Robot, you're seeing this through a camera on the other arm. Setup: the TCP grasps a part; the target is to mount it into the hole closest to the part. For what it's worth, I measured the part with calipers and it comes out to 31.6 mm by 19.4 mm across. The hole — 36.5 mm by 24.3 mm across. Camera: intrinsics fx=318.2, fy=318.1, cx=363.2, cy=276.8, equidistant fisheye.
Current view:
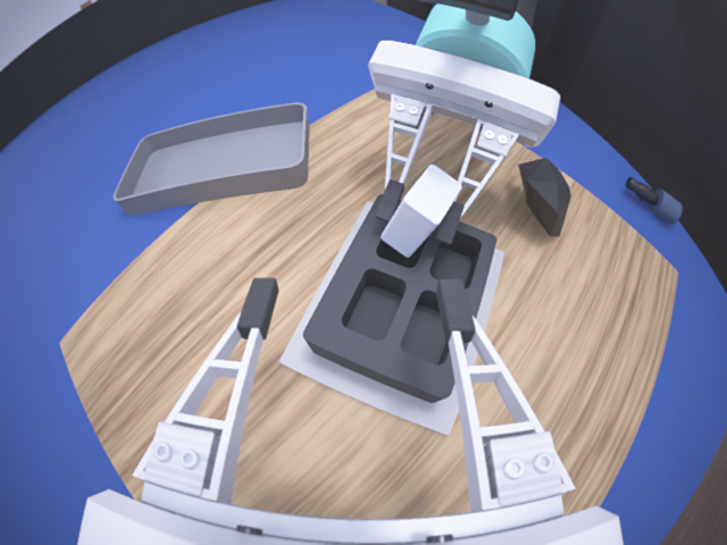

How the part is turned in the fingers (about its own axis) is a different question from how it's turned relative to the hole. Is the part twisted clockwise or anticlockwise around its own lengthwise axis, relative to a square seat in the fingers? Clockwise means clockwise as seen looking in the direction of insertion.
Clockwise

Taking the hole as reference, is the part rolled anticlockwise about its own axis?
No

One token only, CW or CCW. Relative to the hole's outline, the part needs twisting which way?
CCW

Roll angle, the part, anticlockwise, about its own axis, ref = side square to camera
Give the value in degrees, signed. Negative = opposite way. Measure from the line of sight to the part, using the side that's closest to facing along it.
1

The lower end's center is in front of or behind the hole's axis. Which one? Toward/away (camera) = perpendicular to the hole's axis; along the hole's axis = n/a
Behind

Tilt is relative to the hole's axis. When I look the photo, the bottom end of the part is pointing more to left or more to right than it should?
left

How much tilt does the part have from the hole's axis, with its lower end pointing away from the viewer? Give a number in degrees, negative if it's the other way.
3
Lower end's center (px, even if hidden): (407, 229)
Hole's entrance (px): (404, 237)
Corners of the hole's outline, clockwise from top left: (396, 208), (433, 221), (414, 270), (373, 255)
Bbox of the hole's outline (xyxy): [373, 208, 433, 270]
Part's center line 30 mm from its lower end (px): (428, 200)
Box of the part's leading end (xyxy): [380, 204, 431, 257]
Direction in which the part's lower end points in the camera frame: [-0.23, 0.34, 0.91]
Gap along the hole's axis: 5.1 mm
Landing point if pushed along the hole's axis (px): (406, 234)
